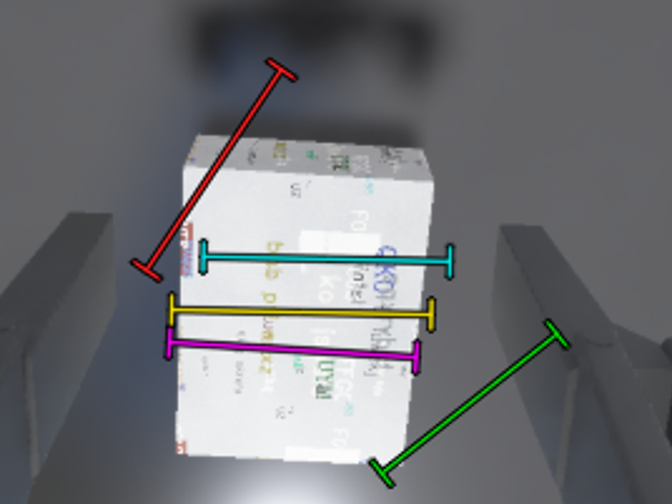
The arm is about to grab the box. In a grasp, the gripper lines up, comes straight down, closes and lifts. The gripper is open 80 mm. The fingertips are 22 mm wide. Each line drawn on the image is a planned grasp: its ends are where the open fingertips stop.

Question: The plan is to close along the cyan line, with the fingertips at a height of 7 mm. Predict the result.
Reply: A finger hits the box on the way in.
